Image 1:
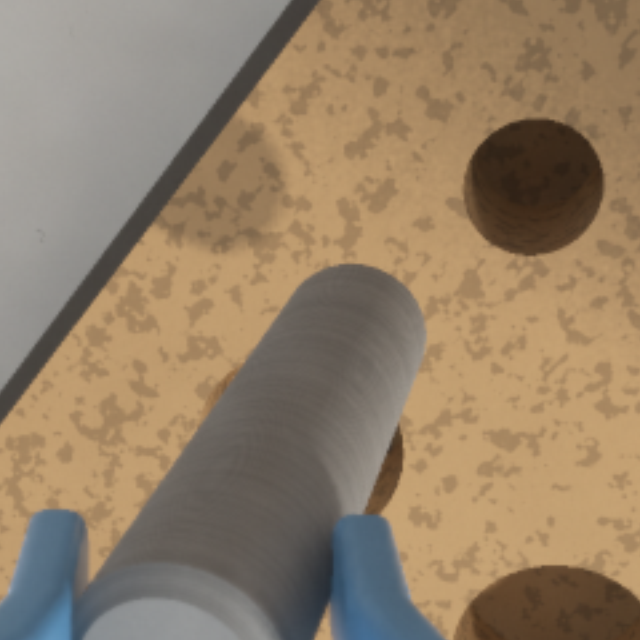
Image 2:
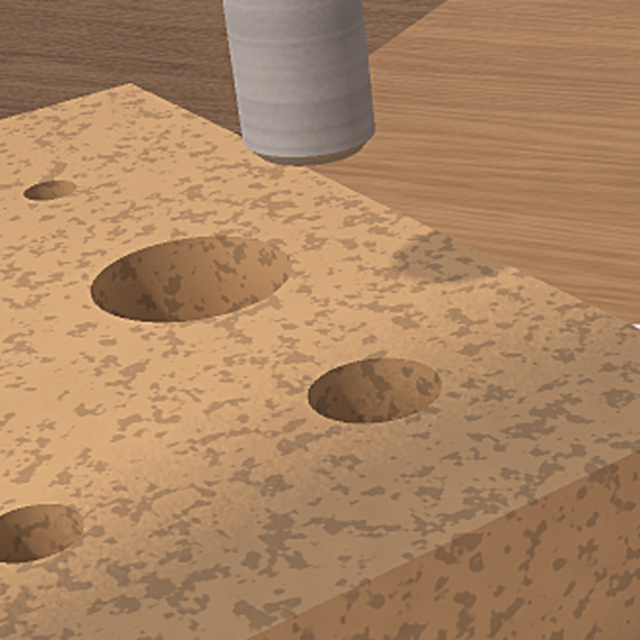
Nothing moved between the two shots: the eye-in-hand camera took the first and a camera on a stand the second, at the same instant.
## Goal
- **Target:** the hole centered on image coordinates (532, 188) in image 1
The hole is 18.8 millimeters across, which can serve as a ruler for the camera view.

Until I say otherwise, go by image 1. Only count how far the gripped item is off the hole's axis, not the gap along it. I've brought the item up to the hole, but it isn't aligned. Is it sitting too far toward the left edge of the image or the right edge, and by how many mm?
The left edge, 20 mm

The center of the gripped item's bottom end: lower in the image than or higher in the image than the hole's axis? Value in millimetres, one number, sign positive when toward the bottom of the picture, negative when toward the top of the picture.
14
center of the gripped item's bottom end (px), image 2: (311,148)
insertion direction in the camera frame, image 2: [0.06, 0.81, 0.58]
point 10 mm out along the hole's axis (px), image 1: (530,205)
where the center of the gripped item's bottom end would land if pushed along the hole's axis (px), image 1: (378,275)
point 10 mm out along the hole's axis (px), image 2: (366,324)
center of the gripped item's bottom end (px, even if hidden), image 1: (355,330)
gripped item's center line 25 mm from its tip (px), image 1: (320,396)
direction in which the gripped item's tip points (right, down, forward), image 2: [0.05, 0.83, 0.55]
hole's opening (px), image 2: (375,389)
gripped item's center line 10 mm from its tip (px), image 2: (302,77)

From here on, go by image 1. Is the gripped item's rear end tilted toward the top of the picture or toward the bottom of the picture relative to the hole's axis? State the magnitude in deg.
0°
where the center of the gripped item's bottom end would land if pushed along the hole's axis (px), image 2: (334,318)
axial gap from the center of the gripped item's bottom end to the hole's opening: 26 mm
